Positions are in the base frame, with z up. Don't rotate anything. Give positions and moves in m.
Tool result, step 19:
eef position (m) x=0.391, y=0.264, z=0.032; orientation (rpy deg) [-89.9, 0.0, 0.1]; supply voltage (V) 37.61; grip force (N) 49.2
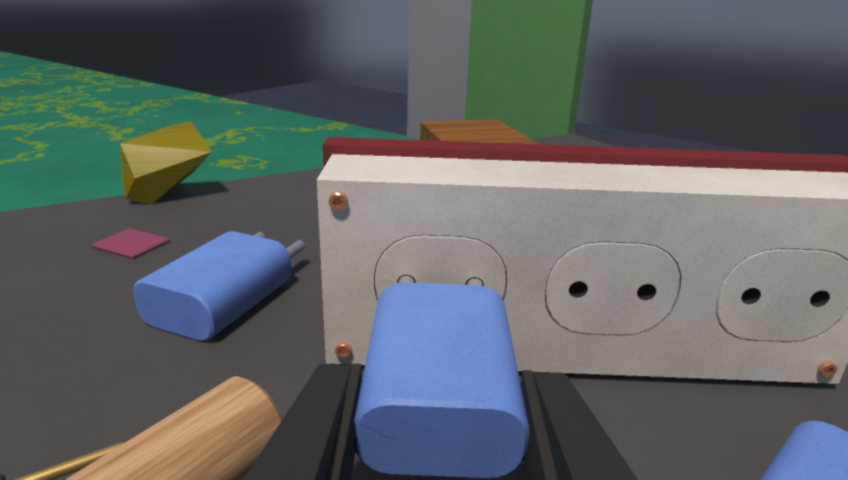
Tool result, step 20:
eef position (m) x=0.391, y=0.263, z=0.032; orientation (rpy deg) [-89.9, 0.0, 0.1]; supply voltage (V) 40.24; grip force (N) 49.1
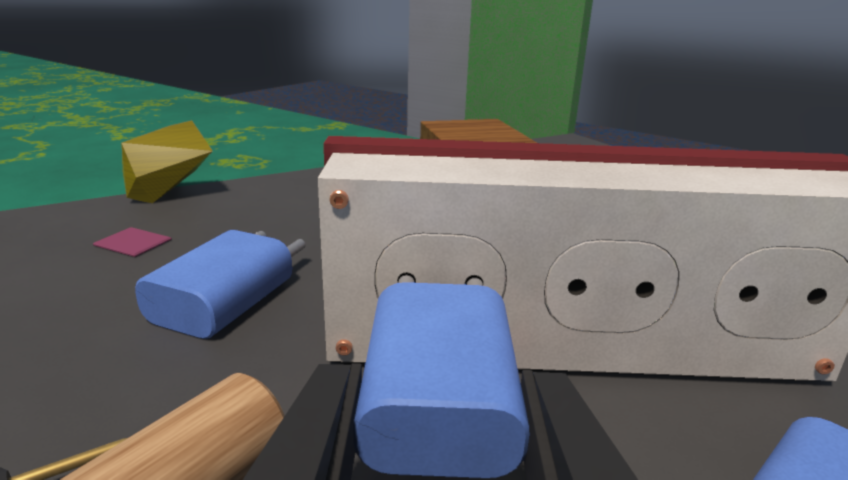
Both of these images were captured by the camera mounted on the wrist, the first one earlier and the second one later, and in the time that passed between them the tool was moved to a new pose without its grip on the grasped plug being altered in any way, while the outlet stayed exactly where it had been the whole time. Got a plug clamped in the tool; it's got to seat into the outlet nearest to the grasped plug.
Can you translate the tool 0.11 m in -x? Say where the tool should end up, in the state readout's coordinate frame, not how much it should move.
x=0.281, y=0.263, z=0.032
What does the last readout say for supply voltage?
40.24 V
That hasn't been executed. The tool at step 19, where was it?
x=0.391, y=0.264, z=0.032
